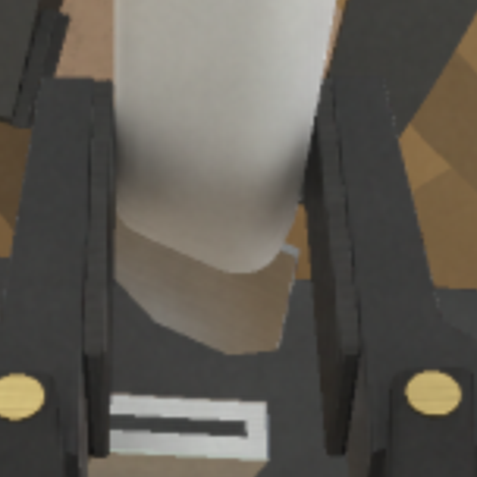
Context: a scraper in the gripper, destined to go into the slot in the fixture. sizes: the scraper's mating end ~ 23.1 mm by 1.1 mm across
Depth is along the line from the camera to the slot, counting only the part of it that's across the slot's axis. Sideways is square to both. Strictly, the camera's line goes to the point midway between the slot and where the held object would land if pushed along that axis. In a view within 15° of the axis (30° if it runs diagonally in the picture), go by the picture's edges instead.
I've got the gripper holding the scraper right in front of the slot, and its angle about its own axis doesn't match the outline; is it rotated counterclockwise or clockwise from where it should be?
It's rotated 27° clockwise from where it should be.
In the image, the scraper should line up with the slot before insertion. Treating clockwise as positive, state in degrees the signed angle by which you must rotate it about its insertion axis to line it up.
-27°
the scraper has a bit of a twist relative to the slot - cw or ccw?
cw
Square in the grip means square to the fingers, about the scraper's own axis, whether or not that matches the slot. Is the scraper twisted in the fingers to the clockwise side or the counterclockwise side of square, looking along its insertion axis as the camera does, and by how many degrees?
the clockwise side, 27 degrees
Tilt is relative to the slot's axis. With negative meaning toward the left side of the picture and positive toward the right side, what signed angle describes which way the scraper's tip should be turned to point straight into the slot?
-10°
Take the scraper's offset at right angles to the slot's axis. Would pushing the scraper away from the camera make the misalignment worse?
Yes
